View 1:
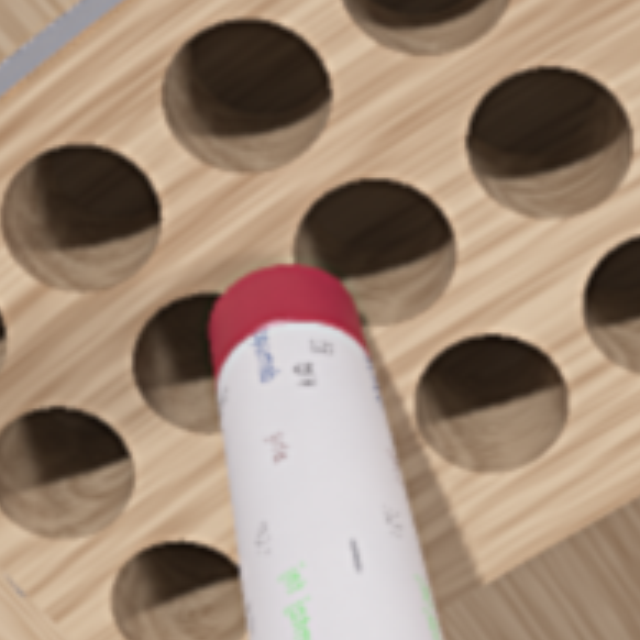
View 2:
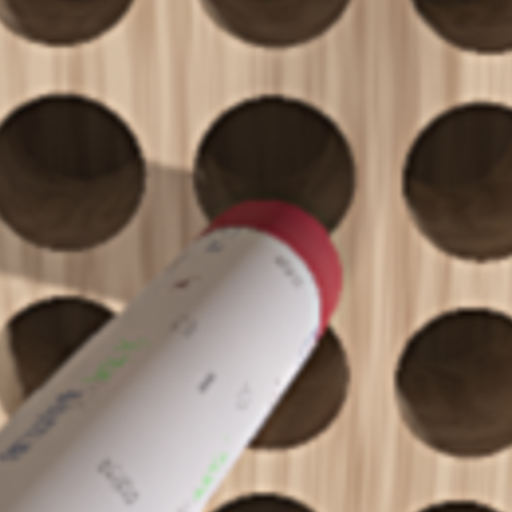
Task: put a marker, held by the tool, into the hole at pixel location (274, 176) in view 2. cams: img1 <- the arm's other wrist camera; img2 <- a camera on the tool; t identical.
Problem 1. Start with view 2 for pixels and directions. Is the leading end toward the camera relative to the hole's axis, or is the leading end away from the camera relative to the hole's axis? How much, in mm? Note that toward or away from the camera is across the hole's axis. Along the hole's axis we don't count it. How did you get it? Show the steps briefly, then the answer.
View 2: leading end at [270, 272], hole at [274, 176]
View 1: leading end at [283, 322], hole at [210, 364]
Let g be the gap along the axis, d the offset away from view 2's camera, and s the offset to the right in view 2
s ≈ -1.9 mm
In view 2 it looks 10.7 mm out along the axis: 0.24 g + 0.97 d + 0.02 s = 10.7
In view 1 it looks -6.8 mm out along the axis: 0.35 g - 0.8 d - 0.48 s = -6.8
Solving: g = 2.1 mm, d = 10.6 mm
So: away, 10.6 mm
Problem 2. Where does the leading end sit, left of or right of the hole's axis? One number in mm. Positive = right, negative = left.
-1.9
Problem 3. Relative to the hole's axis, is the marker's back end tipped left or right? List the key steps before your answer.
Leading end at [270, 272]
50 mm back along its center line: [153, 411]
If it were straight, that would be at [287, 429]
The difference has a component of 131.2 px left
At about 10.85 px/mm, that's 131.2 / 10.85 = 12.1 mm
Its back end leans asin(12.1 / 50) = 14° that way, so its leading end points right
So: left
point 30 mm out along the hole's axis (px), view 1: [187, 461]
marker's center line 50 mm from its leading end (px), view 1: [334, 584]
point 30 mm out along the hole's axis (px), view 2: [285, 248]
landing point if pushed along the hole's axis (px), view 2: [270, 267]
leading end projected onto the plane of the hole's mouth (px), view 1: [284, 317]
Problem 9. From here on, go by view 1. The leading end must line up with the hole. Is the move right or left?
left
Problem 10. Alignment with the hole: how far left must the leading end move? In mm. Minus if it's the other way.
7.5
